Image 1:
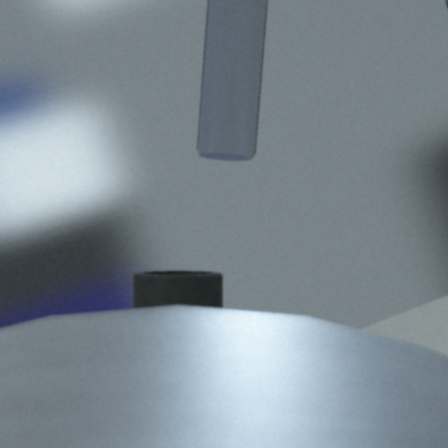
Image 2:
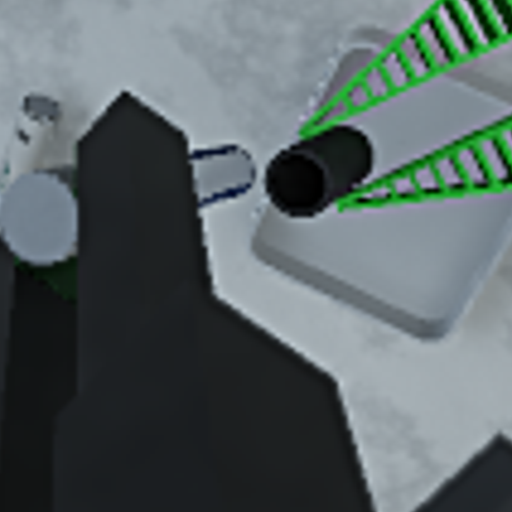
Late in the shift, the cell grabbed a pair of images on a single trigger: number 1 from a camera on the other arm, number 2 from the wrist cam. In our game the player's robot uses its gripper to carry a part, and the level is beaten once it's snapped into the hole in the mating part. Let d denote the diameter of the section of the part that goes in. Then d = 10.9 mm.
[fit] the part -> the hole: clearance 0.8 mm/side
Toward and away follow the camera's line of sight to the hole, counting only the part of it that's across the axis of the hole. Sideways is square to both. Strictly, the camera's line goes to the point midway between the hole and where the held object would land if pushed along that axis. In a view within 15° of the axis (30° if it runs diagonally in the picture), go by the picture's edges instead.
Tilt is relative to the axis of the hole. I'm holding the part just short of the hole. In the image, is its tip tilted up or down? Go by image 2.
Down
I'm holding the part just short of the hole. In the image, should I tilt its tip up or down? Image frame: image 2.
Up
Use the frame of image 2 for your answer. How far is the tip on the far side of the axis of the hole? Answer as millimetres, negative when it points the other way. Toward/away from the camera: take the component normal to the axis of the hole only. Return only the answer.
4.4
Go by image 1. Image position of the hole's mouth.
(178, 272)
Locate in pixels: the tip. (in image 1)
(225, 157)
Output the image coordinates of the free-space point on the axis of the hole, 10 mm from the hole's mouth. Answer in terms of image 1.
(178, 215)
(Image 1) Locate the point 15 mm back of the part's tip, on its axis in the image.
(231, 74)
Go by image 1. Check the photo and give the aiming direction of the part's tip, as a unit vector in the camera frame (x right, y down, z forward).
[-0.07, 1.00, 0.05]
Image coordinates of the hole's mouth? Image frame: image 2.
(298, 183)
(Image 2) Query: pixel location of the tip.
(231, 170)
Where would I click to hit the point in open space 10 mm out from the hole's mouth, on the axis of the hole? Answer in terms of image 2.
(286, 190)
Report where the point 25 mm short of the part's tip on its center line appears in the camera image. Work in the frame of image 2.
(188, 181)
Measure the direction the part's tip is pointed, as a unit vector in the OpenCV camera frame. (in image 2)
[0.44, 0.03, 0.90]
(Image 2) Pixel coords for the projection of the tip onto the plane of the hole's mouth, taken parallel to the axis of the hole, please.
(261, 156)
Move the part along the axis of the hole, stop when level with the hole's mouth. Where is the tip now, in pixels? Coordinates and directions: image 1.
(225, 271)
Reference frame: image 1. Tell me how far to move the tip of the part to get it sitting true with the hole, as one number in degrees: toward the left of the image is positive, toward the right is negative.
-4°
